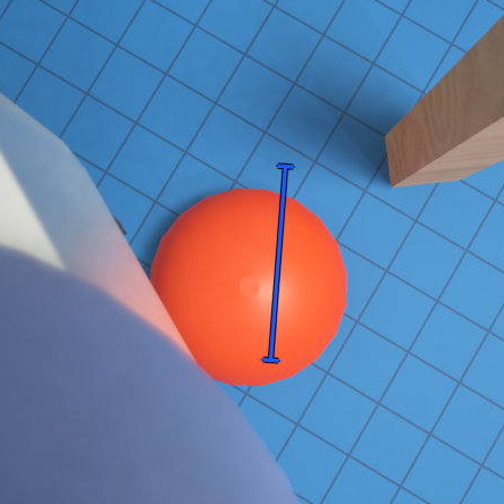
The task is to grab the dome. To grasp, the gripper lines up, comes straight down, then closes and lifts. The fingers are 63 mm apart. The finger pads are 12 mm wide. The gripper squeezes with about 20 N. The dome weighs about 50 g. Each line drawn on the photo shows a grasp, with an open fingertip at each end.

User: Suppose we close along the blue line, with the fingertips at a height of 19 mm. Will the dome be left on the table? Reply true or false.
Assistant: true
